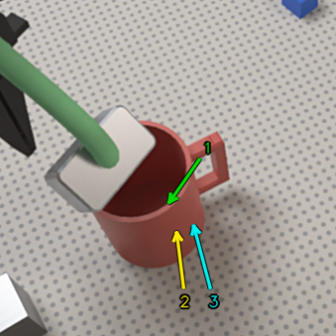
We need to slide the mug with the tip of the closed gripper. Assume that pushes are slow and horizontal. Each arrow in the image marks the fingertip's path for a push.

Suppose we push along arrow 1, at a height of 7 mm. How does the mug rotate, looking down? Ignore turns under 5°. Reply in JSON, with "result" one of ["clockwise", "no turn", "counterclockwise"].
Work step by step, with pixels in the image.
The push goes from (199, 159) to (169, 202).
In the image, it goes mostly down.
The center of mass is at (154, 198). Projected to the push's height, it's at (161, 215).
The push's line passes through the center of mass.
Pushing down, through the center of mass, slides it with almost no turn.
Answer: {"result": "no turn"}
